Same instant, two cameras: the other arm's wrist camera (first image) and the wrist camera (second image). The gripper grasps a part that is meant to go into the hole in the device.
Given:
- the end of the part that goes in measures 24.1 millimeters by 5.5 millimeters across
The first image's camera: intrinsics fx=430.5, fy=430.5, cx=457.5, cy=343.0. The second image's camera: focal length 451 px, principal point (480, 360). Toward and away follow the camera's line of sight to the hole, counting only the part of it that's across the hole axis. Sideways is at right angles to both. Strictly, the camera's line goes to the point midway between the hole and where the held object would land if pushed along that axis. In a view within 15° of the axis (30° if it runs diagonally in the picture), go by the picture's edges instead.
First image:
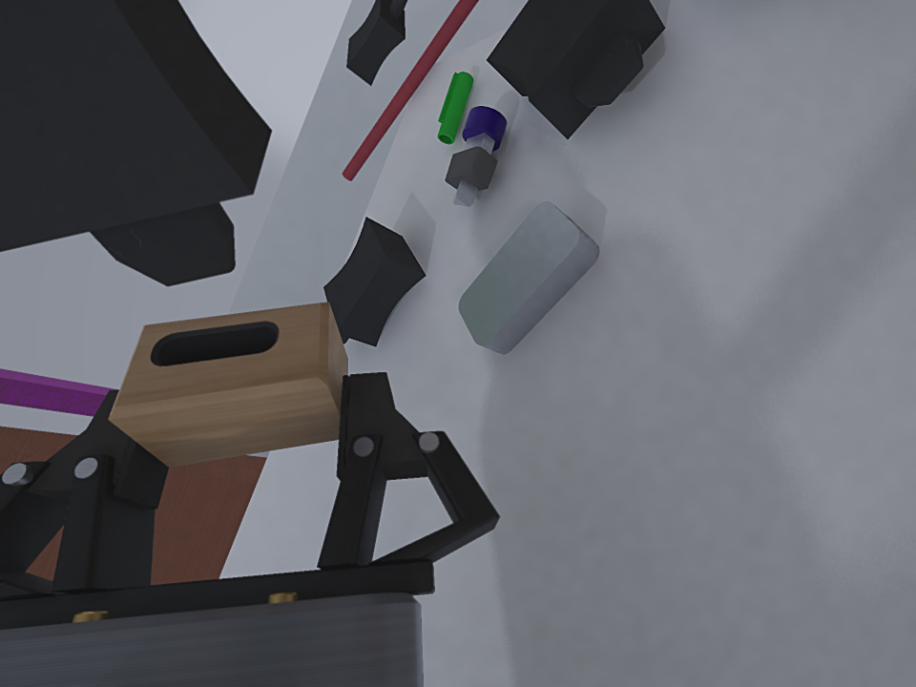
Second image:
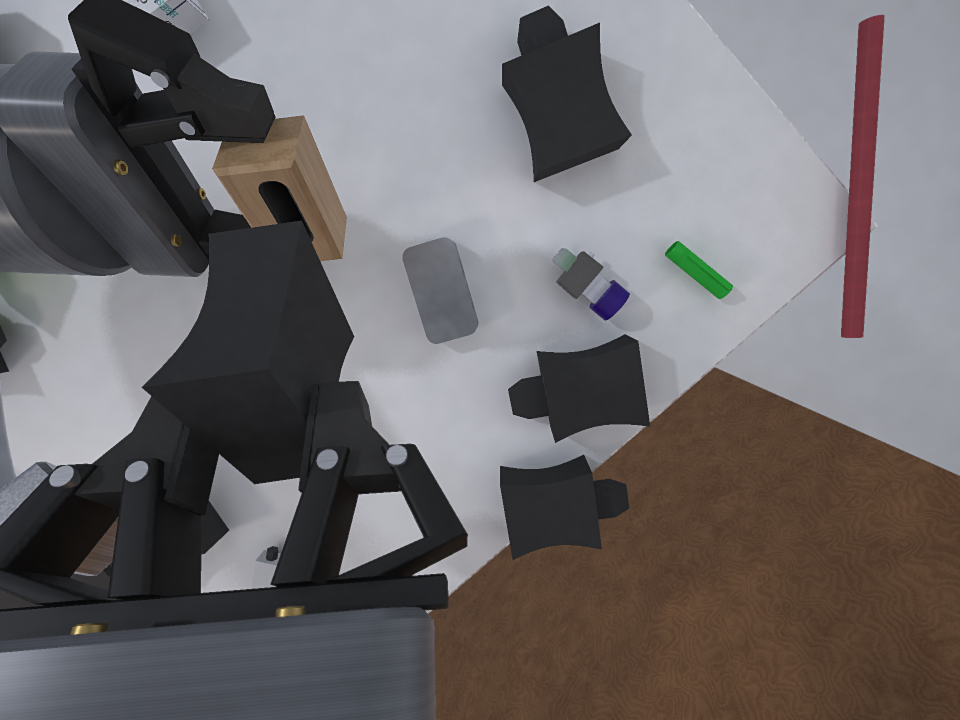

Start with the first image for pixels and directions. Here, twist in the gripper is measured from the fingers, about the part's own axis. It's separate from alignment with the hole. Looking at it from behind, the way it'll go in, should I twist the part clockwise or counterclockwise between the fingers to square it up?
clockwise
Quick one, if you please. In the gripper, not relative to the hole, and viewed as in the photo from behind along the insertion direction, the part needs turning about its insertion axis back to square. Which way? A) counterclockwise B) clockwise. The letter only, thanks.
B
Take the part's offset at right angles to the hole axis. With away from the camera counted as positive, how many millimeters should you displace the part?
-3.3 mm
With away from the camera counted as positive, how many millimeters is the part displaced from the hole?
3.3 mm
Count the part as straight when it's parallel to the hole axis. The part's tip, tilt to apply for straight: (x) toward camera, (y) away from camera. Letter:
y
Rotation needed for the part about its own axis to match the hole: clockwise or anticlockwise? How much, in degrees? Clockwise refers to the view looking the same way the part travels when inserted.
0.3° anticlockwise
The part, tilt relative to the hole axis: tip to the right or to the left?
Right
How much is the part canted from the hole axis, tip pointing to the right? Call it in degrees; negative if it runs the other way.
5.3
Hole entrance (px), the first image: (216, 342)
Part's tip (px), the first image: (200, 274)
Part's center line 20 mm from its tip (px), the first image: (136, 191)
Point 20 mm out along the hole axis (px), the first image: (173, 280)
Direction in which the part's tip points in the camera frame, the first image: [0.15, 0.65, 0.75]
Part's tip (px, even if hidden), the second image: (299, 252)
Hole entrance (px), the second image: (287, 215)
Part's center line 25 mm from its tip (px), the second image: (289, 301)
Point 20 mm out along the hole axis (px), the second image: (279, 255)
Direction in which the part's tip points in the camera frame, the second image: [-0.12, -0.77, 0.63]
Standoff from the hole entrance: 16.4 mm
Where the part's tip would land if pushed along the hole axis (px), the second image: (305, 219)
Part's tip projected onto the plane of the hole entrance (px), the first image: (231, 324)
